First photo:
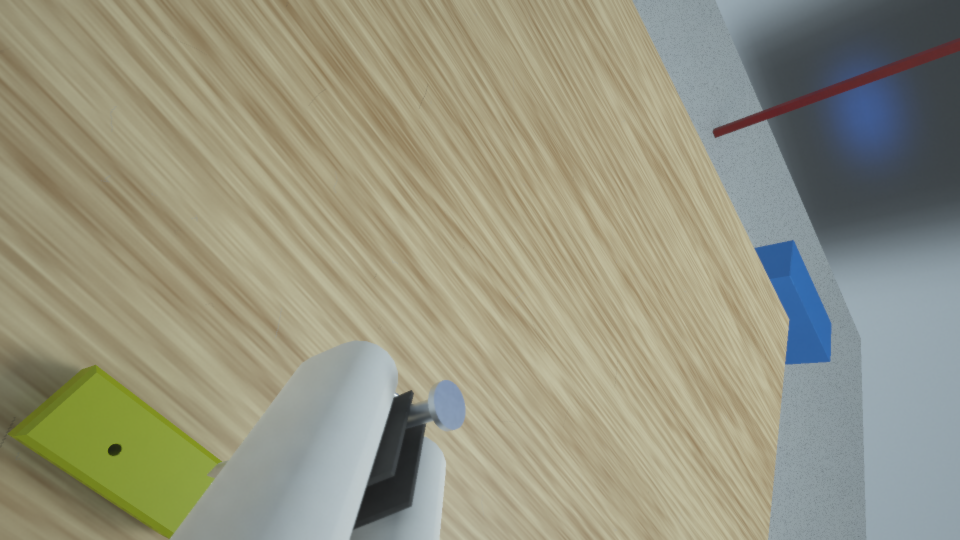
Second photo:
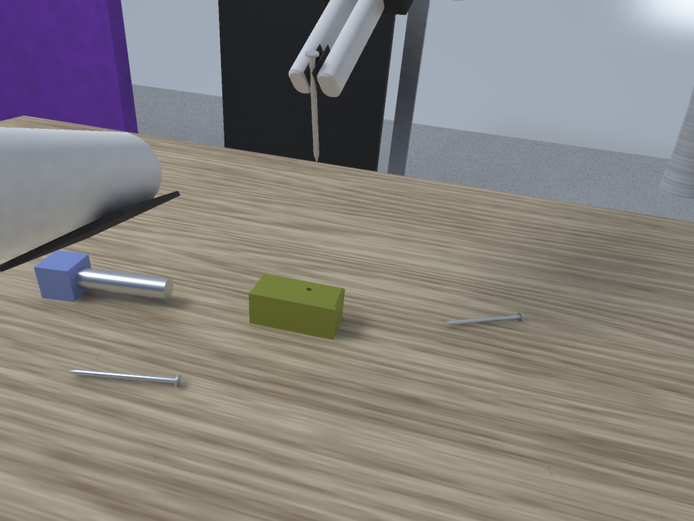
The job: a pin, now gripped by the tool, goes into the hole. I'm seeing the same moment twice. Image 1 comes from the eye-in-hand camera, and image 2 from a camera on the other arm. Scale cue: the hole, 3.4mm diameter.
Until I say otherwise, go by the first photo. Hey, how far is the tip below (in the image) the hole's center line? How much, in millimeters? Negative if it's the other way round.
1
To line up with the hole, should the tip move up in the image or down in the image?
Up
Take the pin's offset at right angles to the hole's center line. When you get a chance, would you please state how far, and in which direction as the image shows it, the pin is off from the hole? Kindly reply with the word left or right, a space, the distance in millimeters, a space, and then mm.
left 1 mm
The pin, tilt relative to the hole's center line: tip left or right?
Left
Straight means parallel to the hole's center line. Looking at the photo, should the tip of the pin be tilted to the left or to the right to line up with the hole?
To the right.
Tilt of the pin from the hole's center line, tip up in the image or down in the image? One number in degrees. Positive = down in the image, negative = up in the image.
11.9
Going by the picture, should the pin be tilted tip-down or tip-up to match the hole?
tip-up
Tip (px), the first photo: [208, 474]
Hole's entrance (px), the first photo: [114, 449]
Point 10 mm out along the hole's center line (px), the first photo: [122, 451]
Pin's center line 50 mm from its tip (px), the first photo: [403, 418]
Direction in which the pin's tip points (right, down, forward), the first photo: [-0.80, 0.36, 0.48]
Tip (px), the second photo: [316, 161]
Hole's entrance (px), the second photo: [309, 289]
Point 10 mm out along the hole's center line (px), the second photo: [309, 275]
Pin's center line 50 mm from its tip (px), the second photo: [312, 71]
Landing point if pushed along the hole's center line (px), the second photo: [310, 288]
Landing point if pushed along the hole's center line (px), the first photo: [110, 452]
